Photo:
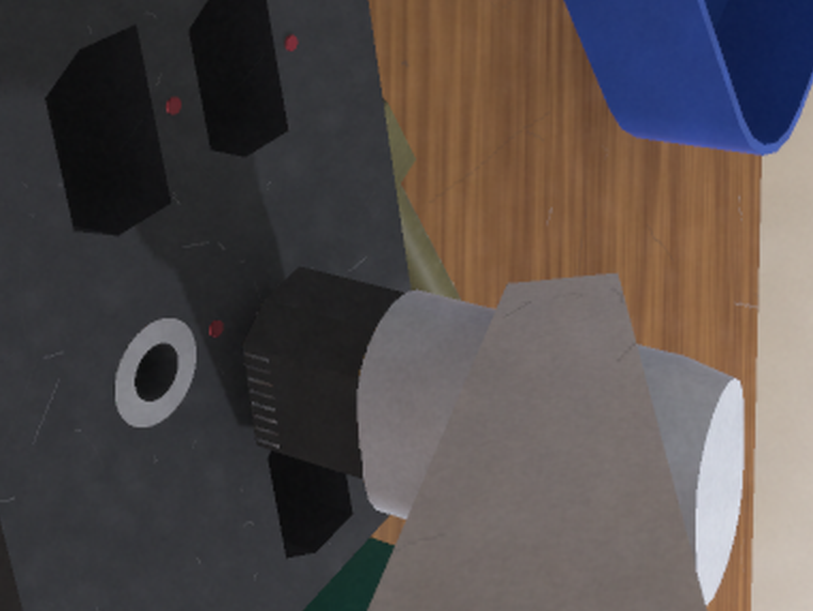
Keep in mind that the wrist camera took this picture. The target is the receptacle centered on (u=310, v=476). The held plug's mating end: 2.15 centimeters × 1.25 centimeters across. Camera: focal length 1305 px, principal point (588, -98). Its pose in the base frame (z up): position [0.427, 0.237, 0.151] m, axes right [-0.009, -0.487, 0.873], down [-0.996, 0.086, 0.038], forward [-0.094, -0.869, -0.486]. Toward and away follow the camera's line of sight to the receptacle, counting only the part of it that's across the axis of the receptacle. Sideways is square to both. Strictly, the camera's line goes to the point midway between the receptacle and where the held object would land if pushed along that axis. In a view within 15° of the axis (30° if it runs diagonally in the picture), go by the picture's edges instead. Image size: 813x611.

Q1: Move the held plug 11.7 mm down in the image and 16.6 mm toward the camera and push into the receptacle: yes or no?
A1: No. That move goes the wrong way. Swing the held plug's tail end 7° toward the camera, pivoting on its tip. Twist it 2° clockwise, as seen from its tail end. Move the held plug 11.7 mm down in the image and 16.6 mm away from the camera. Then guide it straight in.
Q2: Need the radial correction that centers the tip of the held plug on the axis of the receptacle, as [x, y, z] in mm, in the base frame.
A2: [-19.0, -7.2, 0.0]
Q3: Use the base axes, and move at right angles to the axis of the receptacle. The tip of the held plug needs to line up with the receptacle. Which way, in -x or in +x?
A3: -x
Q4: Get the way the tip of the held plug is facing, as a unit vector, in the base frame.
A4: [0.07, 0.11, -0.99]
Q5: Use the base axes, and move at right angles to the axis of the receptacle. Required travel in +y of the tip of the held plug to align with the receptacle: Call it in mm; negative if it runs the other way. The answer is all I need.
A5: -7.2
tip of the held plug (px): (278, 364)
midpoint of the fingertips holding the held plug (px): (581, 411)
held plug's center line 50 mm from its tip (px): (642, 468)
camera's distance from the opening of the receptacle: 19.6 cm
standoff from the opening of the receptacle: 1.7 mm
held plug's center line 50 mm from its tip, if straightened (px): (623, 460)
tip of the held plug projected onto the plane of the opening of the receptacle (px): (268, 361)
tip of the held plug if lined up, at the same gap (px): (319, 479)
